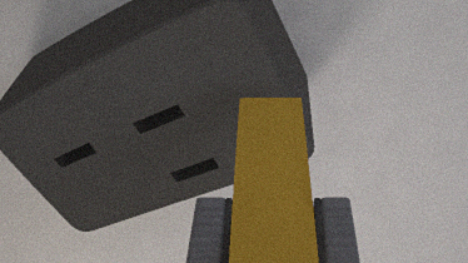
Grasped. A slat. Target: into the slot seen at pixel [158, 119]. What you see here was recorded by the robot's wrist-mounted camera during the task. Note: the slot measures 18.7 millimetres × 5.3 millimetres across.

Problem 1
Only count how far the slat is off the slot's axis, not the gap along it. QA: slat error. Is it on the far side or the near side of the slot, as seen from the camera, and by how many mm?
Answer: Near side, 24.6 mm

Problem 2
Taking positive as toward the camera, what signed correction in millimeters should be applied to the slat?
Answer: -24.6 mm

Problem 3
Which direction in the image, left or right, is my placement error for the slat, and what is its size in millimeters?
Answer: Right, 34.1 mm

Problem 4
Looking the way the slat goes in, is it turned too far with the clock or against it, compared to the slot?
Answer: With it

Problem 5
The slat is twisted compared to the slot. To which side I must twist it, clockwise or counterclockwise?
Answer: Counterclockwise
